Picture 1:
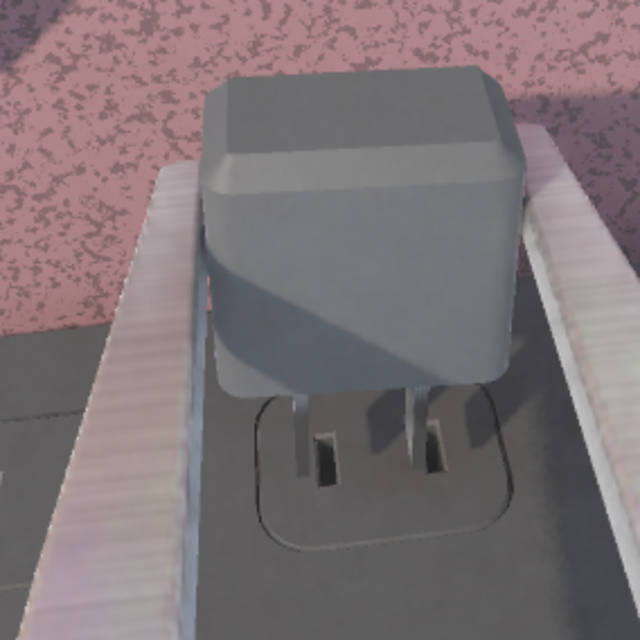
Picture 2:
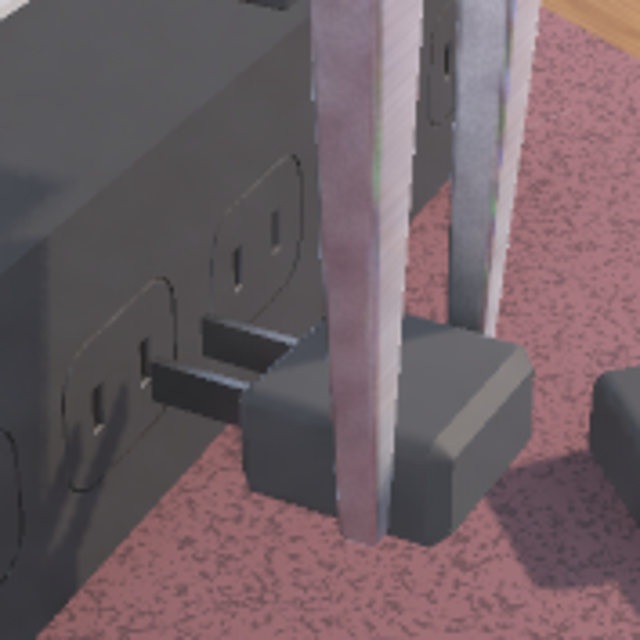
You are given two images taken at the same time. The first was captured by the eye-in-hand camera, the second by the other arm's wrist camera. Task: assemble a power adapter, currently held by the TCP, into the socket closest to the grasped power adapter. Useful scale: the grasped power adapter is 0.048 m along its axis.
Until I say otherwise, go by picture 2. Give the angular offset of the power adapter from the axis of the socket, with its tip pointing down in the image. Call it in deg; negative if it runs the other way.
-1
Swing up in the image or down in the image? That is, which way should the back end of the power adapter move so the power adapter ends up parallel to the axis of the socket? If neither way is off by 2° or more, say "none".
none
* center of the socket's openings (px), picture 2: [122, 384]
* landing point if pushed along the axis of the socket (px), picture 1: [362, 494]
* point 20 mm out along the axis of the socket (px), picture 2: [252, 421]
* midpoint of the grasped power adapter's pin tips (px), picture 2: [178, 355]
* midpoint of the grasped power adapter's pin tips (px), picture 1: [358, 451]
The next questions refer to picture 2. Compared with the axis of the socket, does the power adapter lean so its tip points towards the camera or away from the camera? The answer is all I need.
away
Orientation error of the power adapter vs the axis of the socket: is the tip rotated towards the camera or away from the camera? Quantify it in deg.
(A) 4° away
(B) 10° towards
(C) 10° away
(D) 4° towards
A
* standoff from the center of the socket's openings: 7.4 mm
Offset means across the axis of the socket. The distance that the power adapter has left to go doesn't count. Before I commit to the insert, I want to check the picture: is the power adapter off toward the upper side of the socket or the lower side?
It's off toward the upper side in the picture.
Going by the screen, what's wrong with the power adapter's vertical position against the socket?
It's high
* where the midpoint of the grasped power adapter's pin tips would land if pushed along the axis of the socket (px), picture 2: [130, 342]
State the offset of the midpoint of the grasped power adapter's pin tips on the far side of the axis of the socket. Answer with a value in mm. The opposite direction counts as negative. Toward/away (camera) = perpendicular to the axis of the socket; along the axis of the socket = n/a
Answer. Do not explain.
-1.3
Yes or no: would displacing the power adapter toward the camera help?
No
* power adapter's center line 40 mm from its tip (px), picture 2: [441, 434]
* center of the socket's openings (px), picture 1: [379, 452]
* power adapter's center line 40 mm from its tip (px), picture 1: [358, 172]
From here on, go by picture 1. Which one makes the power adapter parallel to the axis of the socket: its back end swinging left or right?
left
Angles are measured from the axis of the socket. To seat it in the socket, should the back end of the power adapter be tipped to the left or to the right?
left
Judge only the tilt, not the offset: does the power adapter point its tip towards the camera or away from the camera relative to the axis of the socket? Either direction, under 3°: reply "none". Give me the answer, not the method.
none
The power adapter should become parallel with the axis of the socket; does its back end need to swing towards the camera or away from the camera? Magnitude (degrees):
away, 1°
